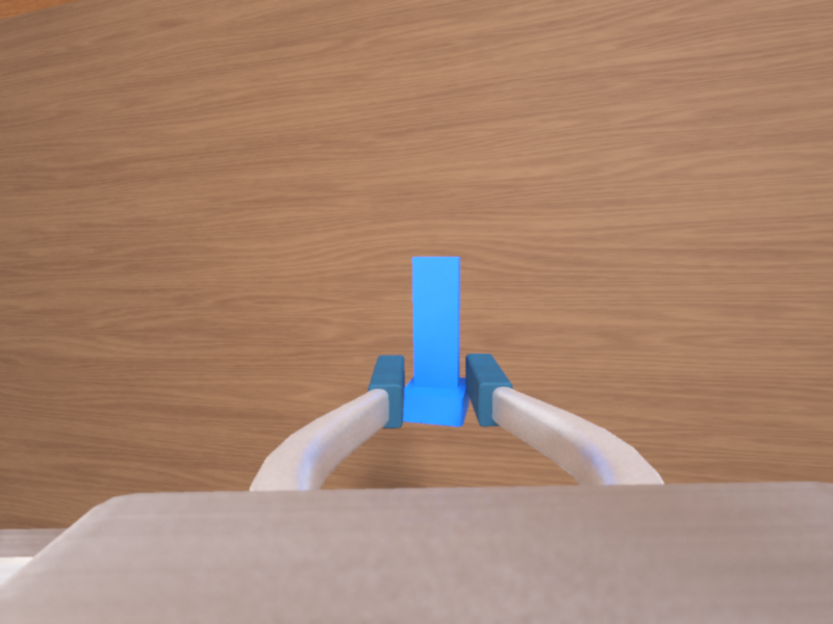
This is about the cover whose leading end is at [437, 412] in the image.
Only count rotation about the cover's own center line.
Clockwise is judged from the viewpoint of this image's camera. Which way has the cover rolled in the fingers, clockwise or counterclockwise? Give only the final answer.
clockwise
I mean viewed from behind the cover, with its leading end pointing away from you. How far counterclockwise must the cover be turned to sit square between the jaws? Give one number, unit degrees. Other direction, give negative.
14
